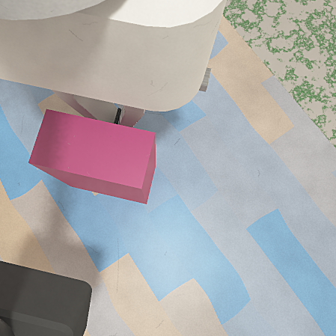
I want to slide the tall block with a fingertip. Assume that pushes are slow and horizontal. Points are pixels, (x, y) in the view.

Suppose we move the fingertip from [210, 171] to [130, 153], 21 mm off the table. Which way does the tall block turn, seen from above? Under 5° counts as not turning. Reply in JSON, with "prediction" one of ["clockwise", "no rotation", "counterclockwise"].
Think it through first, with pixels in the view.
In the view, it goes mostly left.
The center of mass is at [105, 164]. Projected to the push's height, it's at [109, 170].
The push's line passes above the center of mass.
Pushing left, above the center of mass, turns it counterclockwise.
Answer: {"prediction": "counterclockwise"}
